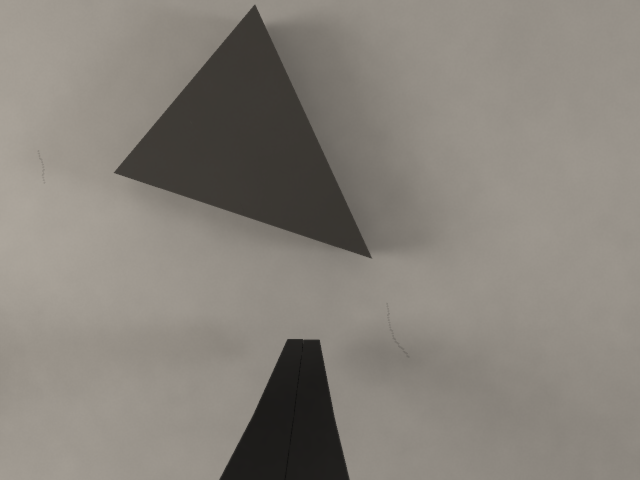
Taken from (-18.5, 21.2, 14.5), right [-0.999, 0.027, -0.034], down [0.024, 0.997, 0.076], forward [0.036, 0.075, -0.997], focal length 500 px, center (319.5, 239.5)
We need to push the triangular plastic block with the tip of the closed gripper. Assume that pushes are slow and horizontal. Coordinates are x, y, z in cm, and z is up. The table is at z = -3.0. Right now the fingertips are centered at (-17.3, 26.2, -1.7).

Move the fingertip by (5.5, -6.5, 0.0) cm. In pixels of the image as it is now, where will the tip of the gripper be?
(128, 158)

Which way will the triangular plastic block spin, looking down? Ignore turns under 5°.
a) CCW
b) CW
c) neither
b
